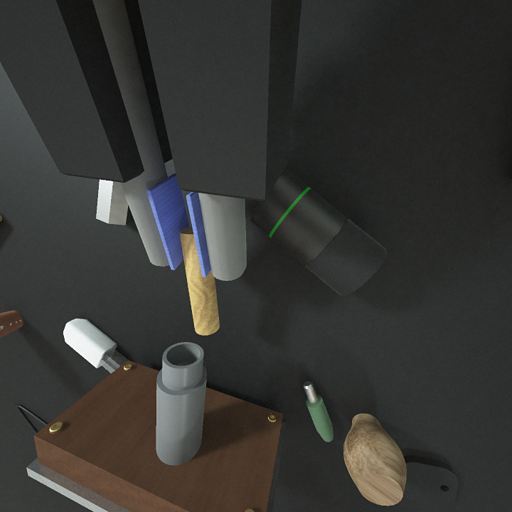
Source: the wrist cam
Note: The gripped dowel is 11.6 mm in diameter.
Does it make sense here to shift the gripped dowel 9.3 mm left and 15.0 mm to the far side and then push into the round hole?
No. That move goes the wrong way. Tilt the gripped dowel's rear end 10° right and 5° to the far side, pivoting on its tip. Move the gripped dowel 9.3 mm left and 15.0 mm to the near side. Then guide it straight in.
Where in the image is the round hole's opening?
(183, 354)
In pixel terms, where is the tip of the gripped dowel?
(207, 327)
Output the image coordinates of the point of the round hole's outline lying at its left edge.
(166, 354)
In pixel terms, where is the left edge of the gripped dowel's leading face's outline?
(194, 328)
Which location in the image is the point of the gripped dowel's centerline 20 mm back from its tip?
(202, 290)
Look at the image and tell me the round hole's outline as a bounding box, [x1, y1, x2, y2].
[166, 344, 200, 365]
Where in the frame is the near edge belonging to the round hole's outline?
(182, 365)
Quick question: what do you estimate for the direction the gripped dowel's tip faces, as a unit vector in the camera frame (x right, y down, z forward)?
[0.02, 0.92, 0.39]
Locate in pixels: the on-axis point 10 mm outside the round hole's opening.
(184, 332)
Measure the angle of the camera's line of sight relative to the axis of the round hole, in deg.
52
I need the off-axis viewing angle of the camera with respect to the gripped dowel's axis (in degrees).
52
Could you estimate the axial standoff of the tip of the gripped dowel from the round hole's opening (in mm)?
3.2
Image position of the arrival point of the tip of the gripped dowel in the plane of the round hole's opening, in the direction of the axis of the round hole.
(206, 332)
